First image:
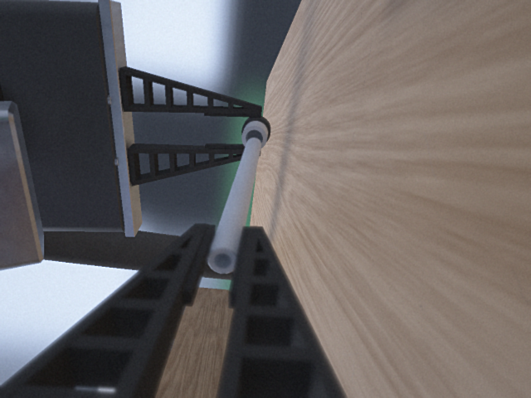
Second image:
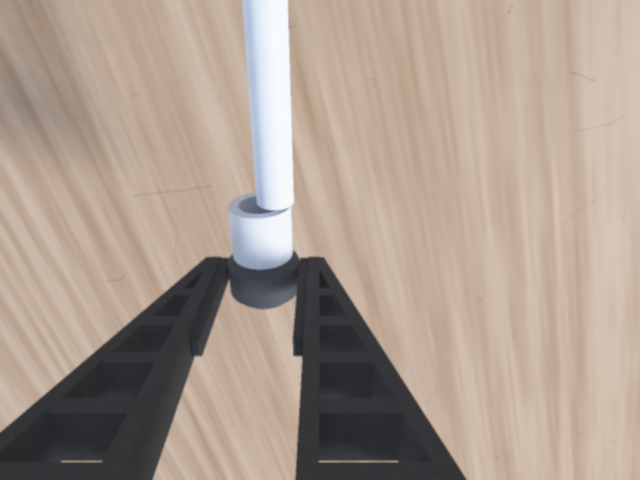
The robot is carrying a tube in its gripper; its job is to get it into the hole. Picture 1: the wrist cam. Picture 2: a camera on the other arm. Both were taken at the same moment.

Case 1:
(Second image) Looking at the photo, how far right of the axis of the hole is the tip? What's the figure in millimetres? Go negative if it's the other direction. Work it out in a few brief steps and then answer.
Tip at (275, 201), hole at (259, 204)
Gap along the axis ≈ 0.7 mm
Pushed straight in, it lands at (275, 204)
Its miss has a component of 15.7 px right
Scale that way ≈ 4.57 px/mm
Offset = 15.7 / 4.57 = 3.4 mm
=> 3.4
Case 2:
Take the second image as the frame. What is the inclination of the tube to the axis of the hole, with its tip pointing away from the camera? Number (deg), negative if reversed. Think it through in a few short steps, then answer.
If it were straight, the tube would be seen about 65° from end-on
It's seen about 65° from end-on
Its back end leans 65 - 65 = 0°
=> 0
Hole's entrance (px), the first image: (254, 138)
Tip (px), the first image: (253, 144)
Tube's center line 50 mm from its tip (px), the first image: (245, 175)
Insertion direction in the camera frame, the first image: [0.04, -0.38, 0.92]
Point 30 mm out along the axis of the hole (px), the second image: (249, 60)
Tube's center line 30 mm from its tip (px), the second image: (267, 56)
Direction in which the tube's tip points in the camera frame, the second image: [0.00, 0.87, 0.49]
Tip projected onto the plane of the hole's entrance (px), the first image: (254, 144)
